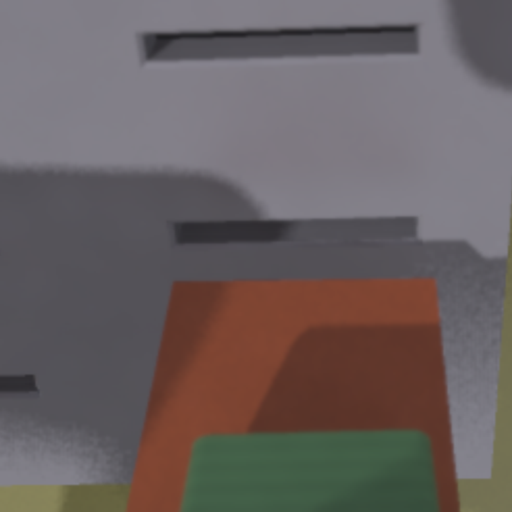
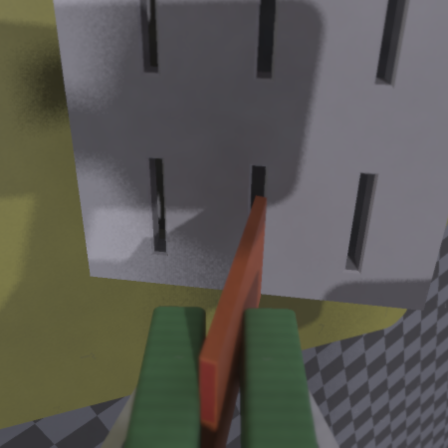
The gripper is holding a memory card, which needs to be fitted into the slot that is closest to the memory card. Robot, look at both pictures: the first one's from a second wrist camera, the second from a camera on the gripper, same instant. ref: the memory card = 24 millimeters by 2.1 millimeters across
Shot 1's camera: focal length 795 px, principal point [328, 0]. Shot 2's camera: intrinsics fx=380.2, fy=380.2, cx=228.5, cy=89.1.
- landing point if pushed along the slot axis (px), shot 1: [307, 227]
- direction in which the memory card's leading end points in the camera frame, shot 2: [0.26, -0.31, 0.91]
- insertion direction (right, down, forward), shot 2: [0.10, -0.34, 0.94]
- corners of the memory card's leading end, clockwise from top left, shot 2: [256, 195], [267, 197], [260, 295], [250, 293]
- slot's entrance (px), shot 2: [256, 217]
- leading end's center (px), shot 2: [258, 247]
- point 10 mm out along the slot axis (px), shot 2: [254, 251]
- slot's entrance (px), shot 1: [295, 233]
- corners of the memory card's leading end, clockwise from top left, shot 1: [173, 279], [435, 276], [434, 290], [176, 293]

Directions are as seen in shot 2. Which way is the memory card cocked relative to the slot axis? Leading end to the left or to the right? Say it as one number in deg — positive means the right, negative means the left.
9
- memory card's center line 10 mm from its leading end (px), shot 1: [298, 391]
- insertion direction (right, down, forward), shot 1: [0.01, -0.44, 0.90]
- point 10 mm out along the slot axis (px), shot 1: [290, 311]
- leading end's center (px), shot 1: [304, 285]

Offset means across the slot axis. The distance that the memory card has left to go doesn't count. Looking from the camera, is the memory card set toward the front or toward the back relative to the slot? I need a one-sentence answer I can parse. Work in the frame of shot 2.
It is set toward the back.

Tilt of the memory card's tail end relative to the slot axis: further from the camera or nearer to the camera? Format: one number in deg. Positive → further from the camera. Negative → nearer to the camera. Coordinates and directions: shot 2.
-1
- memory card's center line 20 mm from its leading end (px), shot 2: [232, 340]
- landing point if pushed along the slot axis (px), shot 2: [259, 222]
